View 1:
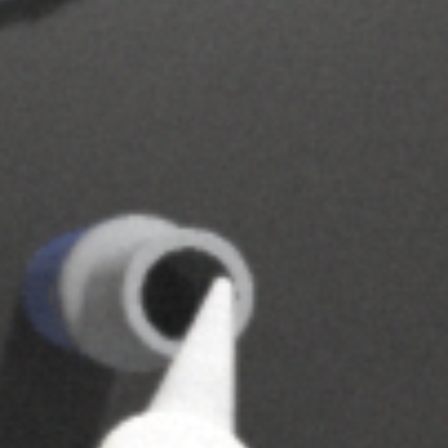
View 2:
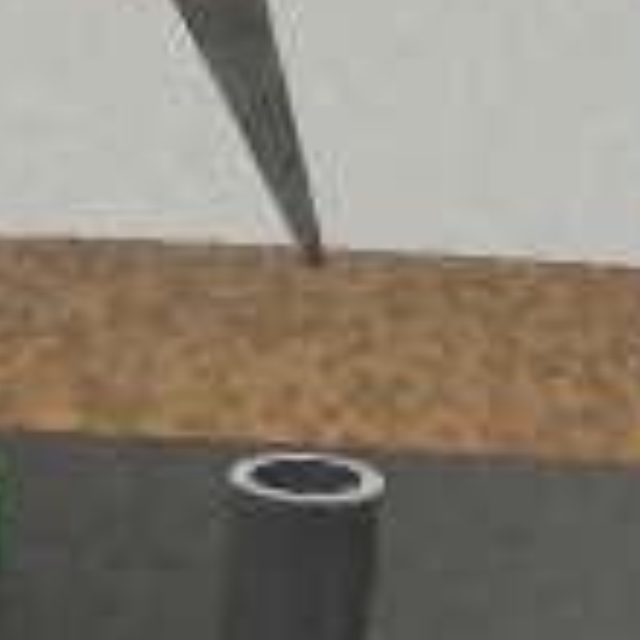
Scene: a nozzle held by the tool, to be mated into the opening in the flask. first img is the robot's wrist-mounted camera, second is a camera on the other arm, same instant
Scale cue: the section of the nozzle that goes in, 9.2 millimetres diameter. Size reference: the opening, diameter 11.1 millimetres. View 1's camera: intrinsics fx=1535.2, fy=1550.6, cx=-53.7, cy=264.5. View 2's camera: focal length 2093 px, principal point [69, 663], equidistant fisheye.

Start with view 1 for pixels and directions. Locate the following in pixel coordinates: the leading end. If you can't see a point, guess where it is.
[222, 286]

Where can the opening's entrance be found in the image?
[188, 295]

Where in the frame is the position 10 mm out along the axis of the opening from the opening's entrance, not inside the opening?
[204, 296]

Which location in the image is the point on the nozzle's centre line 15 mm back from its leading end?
[206, 354]

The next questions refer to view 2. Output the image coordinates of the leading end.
[317, 263]

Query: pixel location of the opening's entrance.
[306, 476]

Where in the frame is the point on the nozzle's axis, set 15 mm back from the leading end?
[271, 133]

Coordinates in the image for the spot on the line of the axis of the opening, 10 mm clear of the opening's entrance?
[311, 375]

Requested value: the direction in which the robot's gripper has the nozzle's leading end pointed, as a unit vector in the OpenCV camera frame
[0.34, 0.67, 0.66]

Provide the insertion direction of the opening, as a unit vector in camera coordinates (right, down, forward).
[-0.01, 0.92, 0.39]

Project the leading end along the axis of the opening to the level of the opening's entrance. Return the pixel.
[307, 473]

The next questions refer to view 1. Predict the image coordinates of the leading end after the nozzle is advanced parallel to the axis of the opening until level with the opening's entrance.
[187, 286]

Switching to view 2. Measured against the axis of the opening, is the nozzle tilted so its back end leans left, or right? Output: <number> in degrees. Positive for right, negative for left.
-18

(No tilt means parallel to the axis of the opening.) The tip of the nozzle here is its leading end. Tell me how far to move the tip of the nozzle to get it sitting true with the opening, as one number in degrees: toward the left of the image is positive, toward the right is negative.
18°

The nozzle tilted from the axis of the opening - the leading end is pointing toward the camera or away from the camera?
away

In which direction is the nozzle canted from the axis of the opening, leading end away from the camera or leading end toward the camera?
away
